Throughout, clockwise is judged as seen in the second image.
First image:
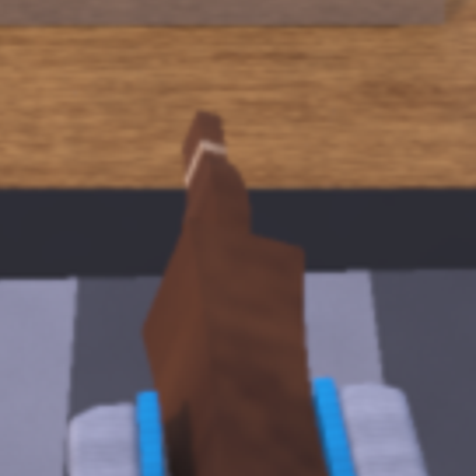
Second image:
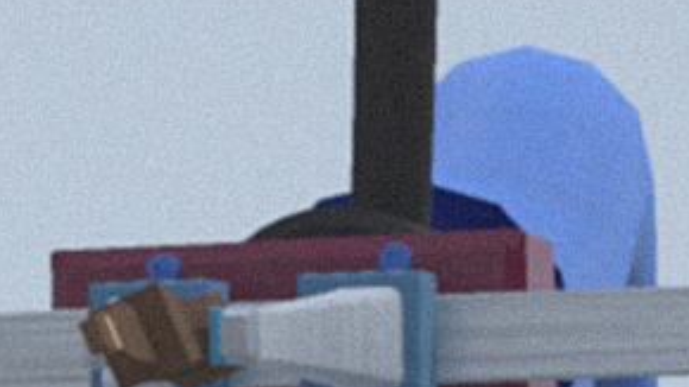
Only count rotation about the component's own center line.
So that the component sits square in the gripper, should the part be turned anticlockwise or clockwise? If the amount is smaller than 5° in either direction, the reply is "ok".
clockwise

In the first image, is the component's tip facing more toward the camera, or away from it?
away
